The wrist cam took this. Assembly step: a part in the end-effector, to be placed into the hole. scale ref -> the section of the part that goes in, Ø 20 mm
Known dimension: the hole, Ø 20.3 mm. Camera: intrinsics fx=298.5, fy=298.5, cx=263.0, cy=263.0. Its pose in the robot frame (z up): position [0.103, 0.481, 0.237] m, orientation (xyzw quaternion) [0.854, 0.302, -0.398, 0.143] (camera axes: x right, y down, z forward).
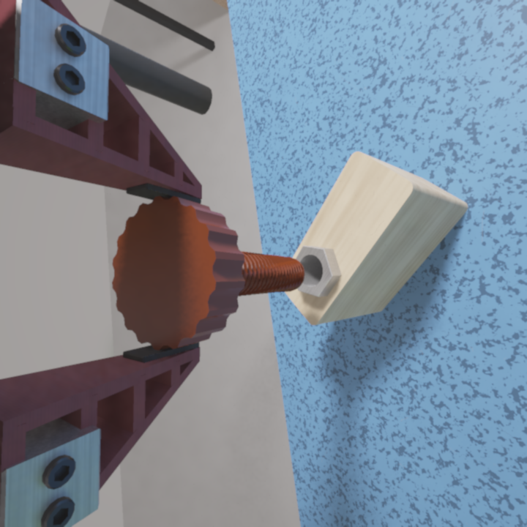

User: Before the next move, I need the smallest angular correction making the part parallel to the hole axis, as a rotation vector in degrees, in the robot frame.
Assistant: [14, -13, 0]
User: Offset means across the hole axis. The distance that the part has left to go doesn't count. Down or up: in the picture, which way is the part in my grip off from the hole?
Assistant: down
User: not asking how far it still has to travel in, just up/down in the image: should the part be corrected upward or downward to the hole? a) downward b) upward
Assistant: b
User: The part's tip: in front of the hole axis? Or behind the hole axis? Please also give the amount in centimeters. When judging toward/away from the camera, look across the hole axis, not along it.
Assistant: In front, 0.31 cm
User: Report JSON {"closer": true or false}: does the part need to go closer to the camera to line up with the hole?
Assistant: {"closer": false}
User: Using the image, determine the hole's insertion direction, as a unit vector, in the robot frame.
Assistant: [0.00, 0.00, -1.00]
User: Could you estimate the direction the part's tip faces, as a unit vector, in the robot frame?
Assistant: [-0.22, -0.23, -0.95]
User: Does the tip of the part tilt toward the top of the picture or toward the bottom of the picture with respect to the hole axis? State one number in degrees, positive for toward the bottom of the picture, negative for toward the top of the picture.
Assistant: +2
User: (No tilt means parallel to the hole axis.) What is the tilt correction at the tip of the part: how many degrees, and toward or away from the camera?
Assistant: 19° toward the camera
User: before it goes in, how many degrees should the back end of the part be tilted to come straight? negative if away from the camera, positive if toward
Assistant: -19°
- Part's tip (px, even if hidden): (289, 274)
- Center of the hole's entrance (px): (310, 270)
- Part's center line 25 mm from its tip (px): (267, 273)
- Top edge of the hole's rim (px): (309, 254)
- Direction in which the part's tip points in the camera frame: [0.52, 0.04, 0.85]
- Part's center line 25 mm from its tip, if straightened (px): (255, 275)
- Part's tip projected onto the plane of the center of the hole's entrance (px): (313, 273)
